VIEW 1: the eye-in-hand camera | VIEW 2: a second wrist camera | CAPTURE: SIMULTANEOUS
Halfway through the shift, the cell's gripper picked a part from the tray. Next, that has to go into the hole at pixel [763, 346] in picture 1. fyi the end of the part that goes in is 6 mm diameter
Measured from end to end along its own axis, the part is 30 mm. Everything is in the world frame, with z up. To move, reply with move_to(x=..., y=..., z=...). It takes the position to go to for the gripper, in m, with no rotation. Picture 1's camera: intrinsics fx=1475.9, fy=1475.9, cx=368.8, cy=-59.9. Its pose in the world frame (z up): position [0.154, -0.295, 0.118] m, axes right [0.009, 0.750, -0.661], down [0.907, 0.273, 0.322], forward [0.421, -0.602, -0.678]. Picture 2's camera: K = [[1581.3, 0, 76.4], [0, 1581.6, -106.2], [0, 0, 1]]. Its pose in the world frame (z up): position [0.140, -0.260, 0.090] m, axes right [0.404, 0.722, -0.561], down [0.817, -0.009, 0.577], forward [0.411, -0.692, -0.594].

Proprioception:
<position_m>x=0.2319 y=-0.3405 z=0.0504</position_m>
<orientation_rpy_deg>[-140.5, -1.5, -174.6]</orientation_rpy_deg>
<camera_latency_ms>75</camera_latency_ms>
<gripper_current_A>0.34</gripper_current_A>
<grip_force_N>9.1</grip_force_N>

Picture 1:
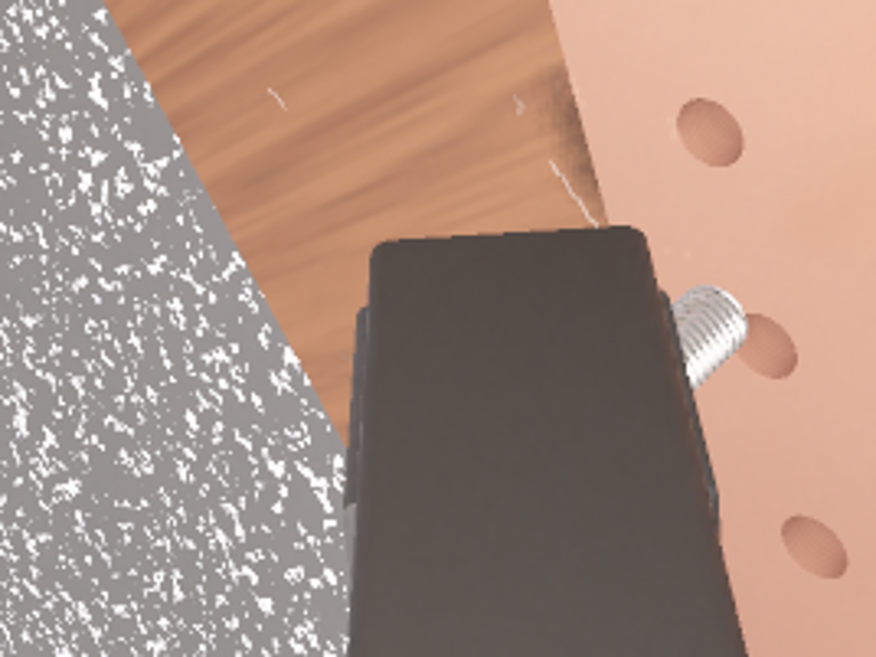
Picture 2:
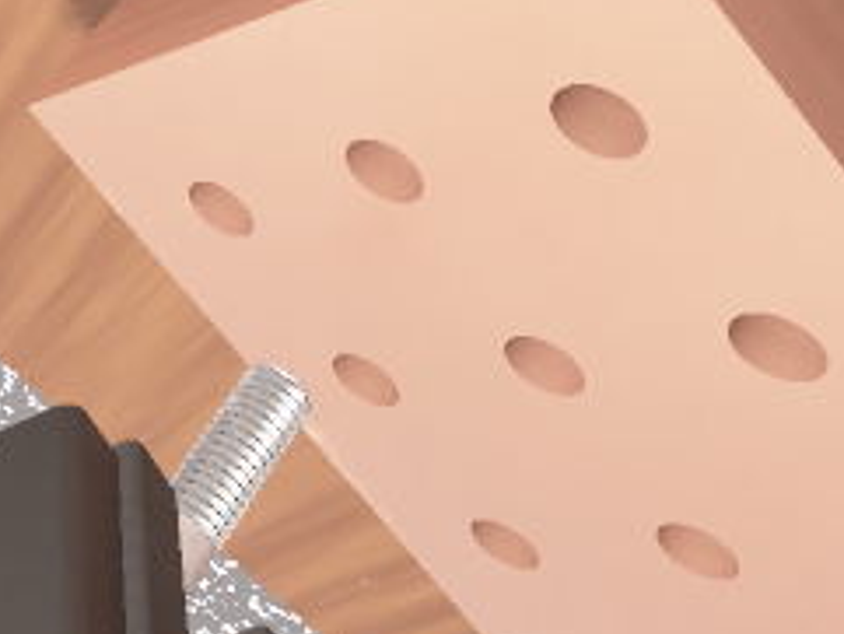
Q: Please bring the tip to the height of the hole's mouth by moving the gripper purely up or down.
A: move_to(x=0.2319, y=-0.3405, z=0.0425)
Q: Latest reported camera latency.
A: 75 ms
